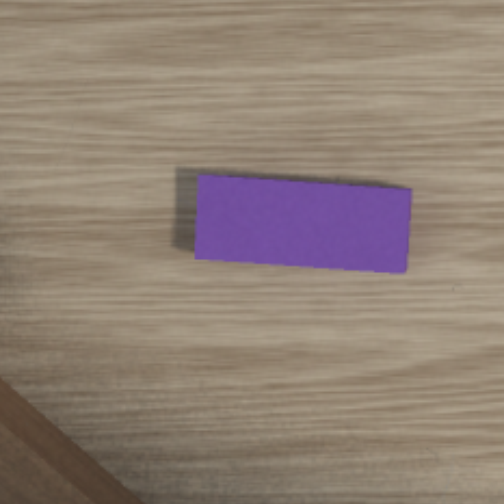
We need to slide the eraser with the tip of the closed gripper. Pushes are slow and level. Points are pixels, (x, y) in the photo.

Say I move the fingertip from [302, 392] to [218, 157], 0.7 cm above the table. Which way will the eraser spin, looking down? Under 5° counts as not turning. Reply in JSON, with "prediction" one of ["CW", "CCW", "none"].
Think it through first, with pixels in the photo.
In the photo, it goes mostly up.
The center of mass is at [305, 223].
The push's line passes left of the center of mass.
Pushing up, left of the center of mass, turns it clockwise.
Answer: {"prediction": "CW"}
